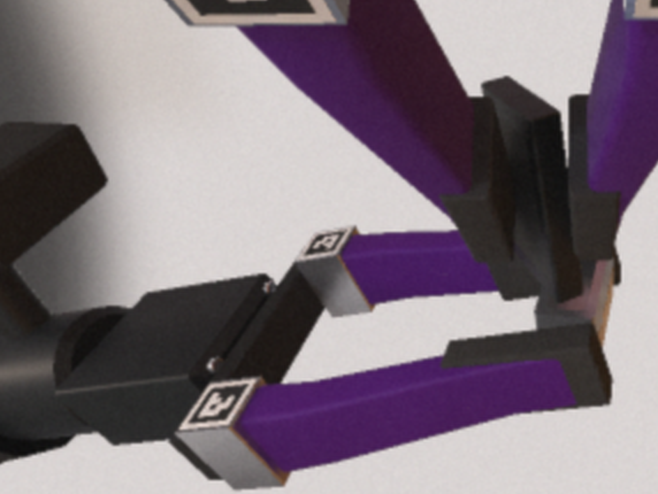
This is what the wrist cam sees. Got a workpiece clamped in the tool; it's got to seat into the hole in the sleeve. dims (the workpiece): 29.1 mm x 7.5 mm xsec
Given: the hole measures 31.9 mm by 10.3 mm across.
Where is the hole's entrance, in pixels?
(576, 268)
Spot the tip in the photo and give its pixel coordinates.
(547, 272)
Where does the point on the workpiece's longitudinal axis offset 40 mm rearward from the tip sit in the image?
(523, 128)
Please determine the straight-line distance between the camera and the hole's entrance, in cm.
17.4 cm
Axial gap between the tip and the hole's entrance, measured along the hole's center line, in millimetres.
2 mm
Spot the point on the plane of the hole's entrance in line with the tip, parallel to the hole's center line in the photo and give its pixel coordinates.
(547, 276)
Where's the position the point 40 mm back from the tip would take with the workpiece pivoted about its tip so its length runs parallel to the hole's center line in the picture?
(533, 134)
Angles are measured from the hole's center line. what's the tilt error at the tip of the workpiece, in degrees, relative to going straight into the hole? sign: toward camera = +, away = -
+4.5°
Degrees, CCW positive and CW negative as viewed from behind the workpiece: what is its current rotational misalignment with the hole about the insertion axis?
37.2°
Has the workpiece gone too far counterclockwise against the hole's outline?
Yes
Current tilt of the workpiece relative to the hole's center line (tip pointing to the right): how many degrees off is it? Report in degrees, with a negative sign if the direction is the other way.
3.3
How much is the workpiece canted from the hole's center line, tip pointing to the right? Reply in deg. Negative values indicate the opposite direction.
3.3
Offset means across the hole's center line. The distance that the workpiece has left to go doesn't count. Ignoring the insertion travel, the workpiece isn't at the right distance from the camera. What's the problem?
It's too close to the camera.
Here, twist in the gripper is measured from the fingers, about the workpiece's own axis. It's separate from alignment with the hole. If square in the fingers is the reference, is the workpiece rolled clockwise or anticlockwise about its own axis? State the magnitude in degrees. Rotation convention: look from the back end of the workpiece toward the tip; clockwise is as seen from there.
anticlockwise, 27.3 degrees
